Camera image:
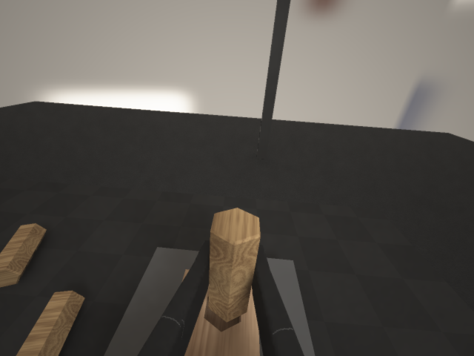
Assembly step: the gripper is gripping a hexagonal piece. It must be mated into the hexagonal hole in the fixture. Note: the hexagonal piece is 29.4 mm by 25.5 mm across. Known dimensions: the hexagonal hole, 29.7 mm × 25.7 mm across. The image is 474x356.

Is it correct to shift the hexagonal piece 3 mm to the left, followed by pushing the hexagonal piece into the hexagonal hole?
Yes. It's already straight, so go ahead.
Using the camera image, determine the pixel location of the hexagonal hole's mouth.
[223, 308]
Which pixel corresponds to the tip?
[228, 300]
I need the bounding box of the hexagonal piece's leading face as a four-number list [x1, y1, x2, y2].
[210, 283, 245, 319]
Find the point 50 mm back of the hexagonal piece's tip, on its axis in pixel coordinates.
[233, 249]
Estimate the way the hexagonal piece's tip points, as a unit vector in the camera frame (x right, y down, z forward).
[-0.07, 0.87, 0.48]
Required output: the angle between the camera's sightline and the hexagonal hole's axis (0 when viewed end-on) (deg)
29°
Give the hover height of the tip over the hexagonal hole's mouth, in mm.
11 mm
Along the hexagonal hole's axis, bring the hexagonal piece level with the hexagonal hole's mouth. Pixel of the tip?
[227, 309]
